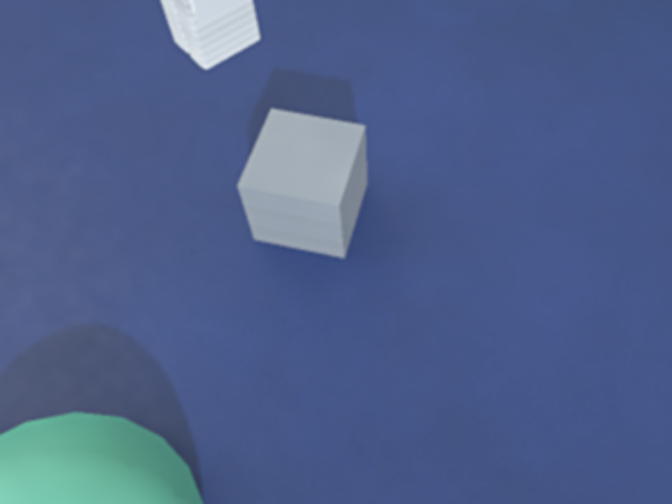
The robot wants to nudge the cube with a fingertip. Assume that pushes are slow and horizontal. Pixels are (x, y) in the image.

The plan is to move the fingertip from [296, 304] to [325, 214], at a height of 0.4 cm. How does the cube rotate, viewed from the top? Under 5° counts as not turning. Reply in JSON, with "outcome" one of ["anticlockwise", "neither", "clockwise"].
{"outcome": "anticlockwise"}
